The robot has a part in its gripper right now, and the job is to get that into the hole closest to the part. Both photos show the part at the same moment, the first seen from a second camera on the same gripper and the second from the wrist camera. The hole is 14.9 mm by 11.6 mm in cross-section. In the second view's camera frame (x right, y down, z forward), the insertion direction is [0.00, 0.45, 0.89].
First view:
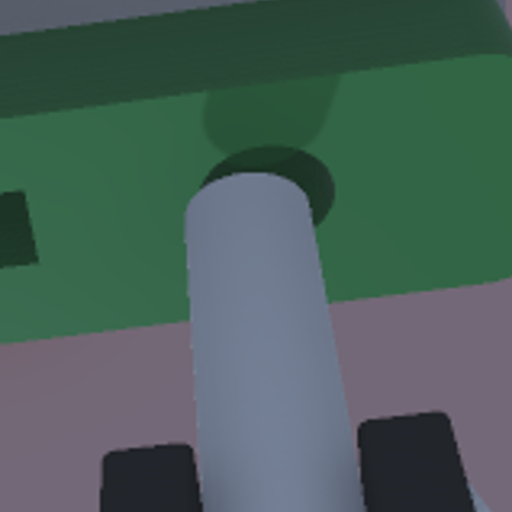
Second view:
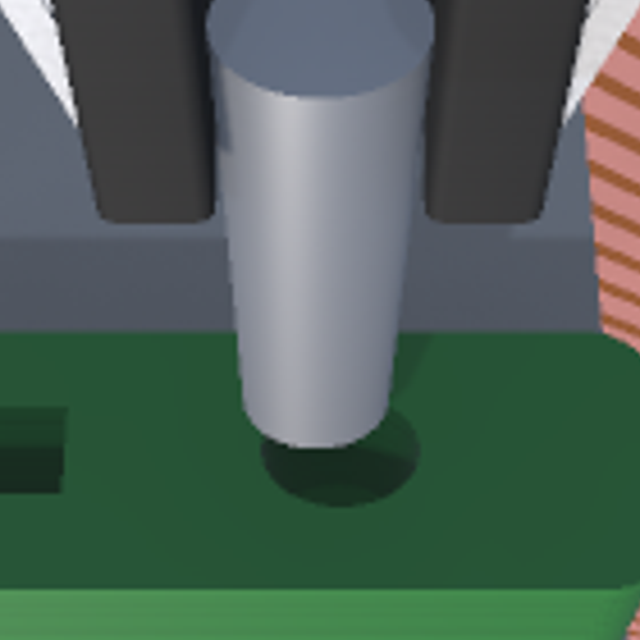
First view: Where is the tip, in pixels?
[247, 215]

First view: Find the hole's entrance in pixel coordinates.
[266, 196]

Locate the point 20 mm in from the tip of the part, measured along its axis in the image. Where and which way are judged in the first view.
[259, 318]

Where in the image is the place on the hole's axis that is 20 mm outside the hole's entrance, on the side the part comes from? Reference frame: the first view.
[277, 279]

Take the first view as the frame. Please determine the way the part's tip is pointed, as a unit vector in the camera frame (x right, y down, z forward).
[-0.04, -0.65, 0.76]

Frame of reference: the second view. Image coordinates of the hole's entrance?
[340, 449]

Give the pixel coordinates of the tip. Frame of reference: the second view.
[315, 397]

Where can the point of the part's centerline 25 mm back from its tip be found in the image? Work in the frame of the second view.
[317, 280]

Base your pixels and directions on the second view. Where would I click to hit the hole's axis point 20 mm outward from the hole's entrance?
[343, 351]

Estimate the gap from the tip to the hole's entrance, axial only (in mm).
8 mm

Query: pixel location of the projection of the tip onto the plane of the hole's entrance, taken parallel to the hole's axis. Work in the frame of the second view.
[316, 433]

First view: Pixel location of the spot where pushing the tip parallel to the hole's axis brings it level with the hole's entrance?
[243, 185]

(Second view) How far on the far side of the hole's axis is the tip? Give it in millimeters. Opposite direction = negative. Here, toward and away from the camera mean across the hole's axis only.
2

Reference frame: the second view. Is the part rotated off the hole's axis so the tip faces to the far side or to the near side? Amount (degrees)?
far side, 5°

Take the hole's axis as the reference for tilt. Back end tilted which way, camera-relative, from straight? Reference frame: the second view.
Toward the camera.

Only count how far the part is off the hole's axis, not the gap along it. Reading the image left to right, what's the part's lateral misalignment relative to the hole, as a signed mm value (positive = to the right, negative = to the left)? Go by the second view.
-2 mm

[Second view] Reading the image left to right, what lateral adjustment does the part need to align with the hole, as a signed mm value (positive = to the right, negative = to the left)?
+2 mm

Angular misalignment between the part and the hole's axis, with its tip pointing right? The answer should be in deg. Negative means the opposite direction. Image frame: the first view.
0

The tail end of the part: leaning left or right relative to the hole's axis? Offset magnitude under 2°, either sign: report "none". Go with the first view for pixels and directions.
none
